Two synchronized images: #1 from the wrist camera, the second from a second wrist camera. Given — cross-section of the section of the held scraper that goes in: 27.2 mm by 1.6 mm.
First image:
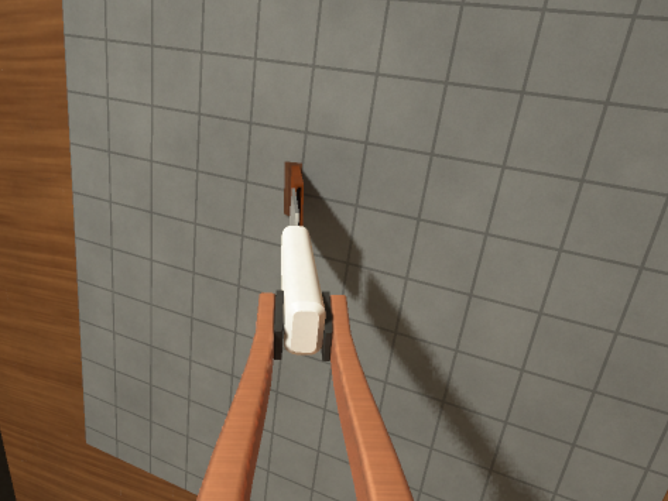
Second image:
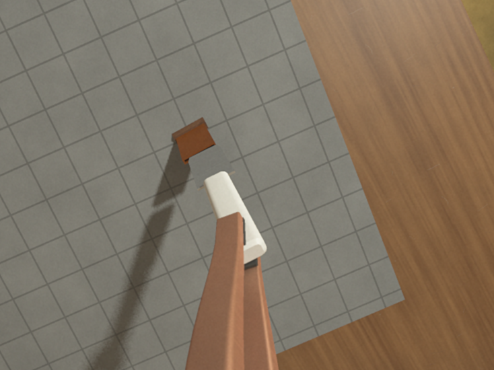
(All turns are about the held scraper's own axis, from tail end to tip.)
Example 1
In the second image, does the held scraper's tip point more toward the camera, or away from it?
away

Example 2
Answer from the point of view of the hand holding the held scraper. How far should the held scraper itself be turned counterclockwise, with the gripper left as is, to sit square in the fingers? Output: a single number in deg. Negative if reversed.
2

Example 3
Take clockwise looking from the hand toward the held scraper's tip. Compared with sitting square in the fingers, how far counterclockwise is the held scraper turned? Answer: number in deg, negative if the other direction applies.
-2

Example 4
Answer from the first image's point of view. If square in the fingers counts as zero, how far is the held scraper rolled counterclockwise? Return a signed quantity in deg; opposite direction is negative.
-2
